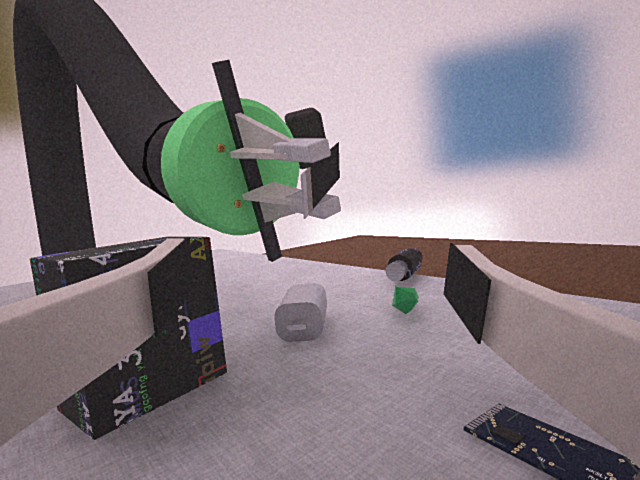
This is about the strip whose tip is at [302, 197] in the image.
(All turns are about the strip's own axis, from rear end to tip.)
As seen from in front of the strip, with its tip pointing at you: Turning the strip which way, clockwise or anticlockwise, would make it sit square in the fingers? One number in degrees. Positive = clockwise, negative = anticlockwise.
-9
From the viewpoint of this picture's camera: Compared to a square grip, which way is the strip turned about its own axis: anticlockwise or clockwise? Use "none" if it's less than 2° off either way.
clockwise
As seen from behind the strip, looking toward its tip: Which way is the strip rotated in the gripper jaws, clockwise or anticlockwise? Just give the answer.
anticlockwise
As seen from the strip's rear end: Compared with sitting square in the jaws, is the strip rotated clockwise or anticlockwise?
anticlockwise
